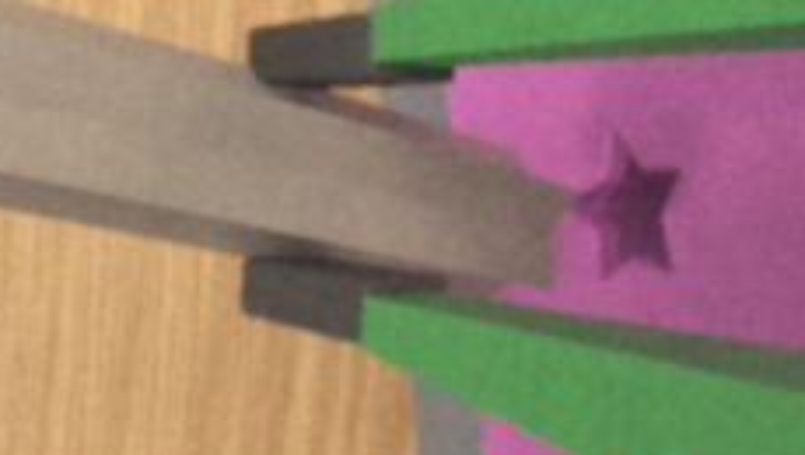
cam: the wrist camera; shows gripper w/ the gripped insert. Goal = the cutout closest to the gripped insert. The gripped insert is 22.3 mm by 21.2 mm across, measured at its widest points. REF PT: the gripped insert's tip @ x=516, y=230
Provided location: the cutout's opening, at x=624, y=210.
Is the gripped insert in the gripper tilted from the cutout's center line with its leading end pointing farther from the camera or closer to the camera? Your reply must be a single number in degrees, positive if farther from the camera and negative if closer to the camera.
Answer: 3
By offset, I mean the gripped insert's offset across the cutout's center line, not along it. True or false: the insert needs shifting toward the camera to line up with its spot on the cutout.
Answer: True
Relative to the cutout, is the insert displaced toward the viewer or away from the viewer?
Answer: Away from the viewer
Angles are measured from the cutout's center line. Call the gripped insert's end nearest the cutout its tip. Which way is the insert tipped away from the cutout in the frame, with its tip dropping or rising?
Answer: dropping
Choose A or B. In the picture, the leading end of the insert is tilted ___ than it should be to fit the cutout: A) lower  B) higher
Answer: A
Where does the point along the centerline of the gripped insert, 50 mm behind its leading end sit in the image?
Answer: x=239, y=159
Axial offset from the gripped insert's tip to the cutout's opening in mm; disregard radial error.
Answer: 20.8 mm
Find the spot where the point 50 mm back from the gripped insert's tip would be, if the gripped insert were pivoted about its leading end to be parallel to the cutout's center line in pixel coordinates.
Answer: x=223, y=230
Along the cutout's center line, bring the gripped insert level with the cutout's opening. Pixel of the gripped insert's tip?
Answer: x=607, y=230
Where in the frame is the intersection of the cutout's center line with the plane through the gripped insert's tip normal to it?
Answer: x=534, y=209
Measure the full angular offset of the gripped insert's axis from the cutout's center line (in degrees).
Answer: 10°
